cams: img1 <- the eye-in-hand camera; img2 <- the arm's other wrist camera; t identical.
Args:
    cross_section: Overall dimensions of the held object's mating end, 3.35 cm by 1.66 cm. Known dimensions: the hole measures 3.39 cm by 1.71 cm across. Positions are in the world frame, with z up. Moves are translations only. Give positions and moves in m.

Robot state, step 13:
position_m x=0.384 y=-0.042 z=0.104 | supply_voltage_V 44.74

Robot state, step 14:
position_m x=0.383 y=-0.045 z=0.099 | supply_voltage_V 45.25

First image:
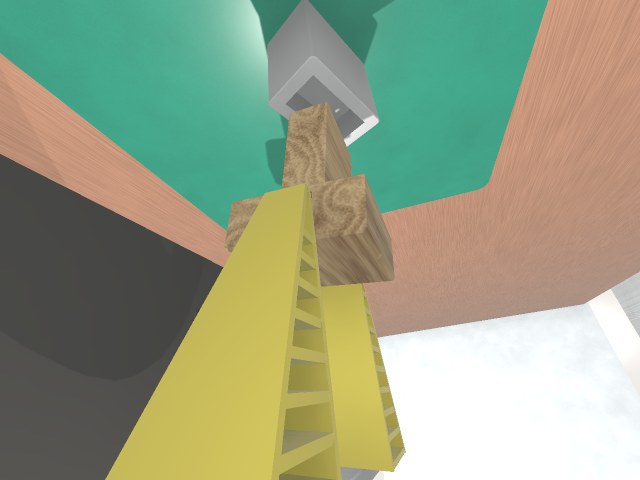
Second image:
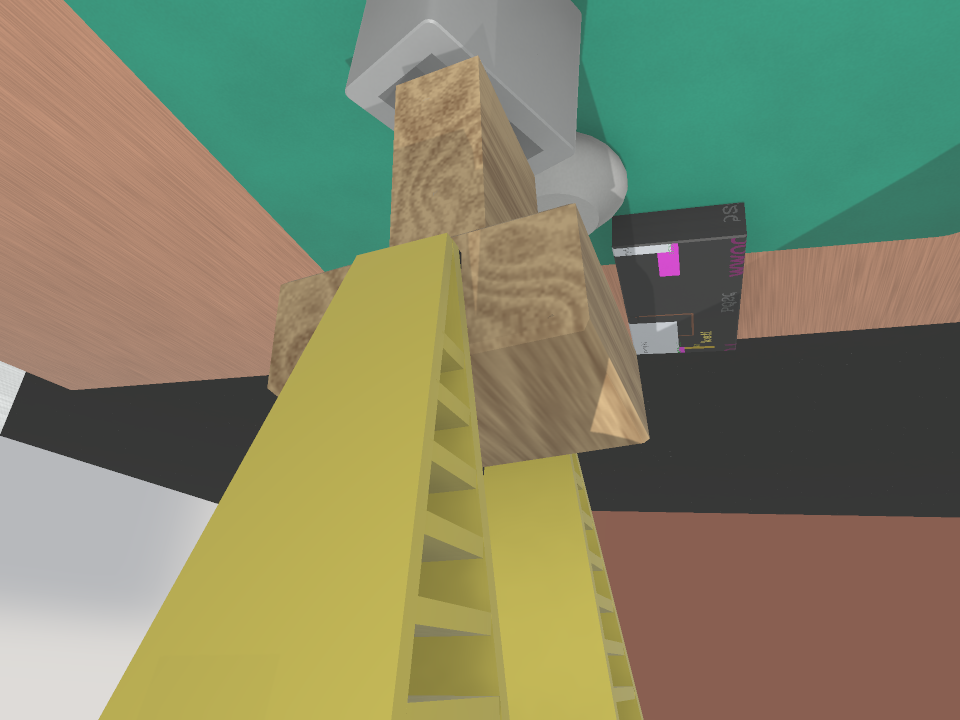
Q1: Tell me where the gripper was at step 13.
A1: x=0.384 y=-0.042 z=0.104
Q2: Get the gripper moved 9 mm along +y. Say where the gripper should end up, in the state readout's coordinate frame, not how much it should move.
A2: x=0.383 y=-0.036 z=0.099
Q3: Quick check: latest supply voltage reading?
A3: 45.25 V
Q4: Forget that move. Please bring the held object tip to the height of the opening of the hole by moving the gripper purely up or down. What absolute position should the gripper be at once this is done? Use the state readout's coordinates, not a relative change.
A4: x=0.383 y=-0.045 z=0.091
